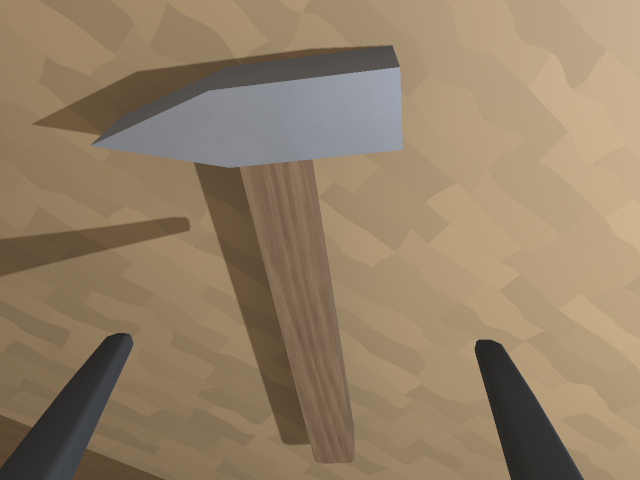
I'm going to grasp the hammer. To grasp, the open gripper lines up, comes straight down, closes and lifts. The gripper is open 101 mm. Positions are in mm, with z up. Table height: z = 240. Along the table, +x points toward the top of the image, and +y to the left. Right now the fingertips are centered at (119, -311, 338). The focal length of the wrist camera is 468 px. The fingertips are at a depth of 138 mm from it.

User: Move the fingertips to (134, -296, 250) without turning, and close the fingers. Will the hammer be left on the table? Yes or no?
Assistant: No

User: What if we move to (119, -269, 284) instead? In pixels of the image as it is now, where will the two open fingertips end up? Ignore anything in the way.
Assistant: (78, 232) and (334, 234)

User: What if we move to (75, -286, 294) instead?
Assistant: (137, 329) and (371, 333)

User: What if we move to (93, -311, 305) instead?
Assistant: (180, 321) and (441, 325)

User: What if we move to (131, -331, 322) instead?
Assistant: (205, 275) and (535, 279)

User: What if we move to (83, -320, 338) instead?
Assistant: (182, 413) and (481, 420)

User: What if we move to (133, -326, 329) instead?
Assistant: (182, 285) and (527, 289)

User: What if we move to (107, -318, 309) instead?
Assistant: (188, 302) and (468, 306)
